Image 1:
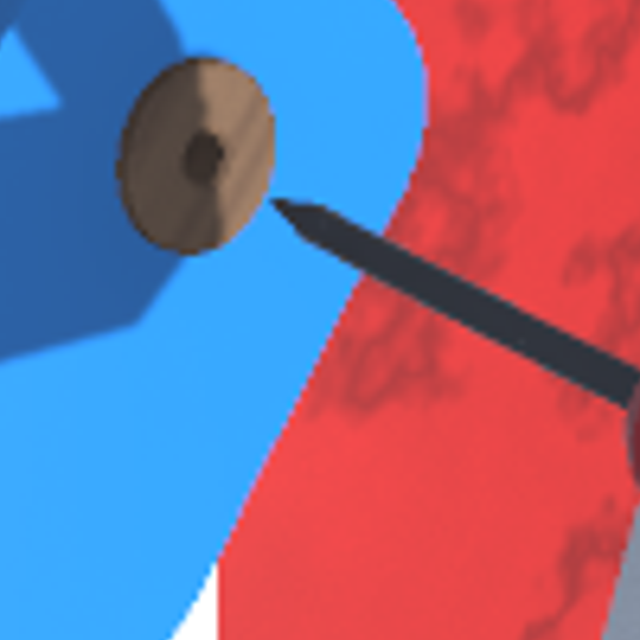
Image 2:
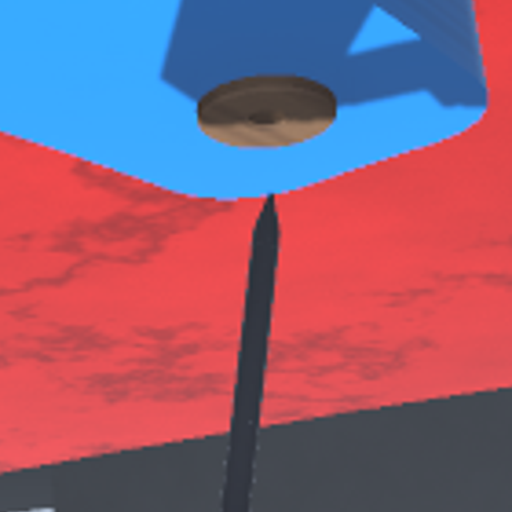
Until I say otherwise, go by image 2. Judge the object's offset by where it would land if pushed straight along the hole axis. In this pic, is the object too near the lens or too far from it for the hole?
Too near
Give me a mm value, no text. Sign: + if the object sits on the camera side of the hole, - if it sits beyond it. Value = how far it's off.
2.2
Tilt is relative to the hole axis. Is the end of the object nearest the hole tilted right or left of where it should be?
right
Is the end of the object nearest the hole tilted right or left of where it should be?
right
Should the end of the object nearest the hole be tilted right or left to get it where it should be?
left
